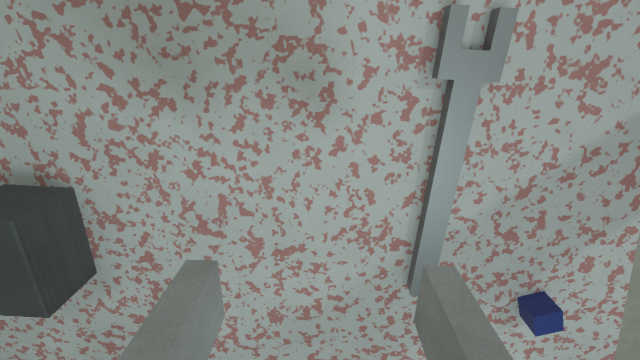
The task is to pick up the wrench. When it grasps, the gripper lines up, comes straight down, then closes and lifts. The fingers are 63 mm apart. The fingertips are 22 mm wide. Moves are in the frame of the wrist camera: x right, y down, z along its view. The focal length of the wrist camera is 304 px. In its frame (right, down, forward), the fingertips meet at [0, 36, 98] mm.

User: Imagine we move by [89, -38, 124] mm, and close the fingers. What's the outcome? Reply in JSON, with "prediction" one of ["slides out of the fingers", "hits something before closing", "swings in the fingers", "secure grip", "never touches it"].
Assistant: {"prediction": "secure grip"}

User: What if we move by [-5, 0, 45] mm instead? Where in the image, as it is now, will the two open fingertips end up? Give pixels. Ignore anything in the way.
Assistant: [241, 253] and [375, 257]

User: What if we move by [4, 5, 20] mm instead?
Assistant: [249, 282] and [411, 286]

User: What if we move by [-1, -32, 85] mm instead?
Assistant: [266, 184] and [371, 186]
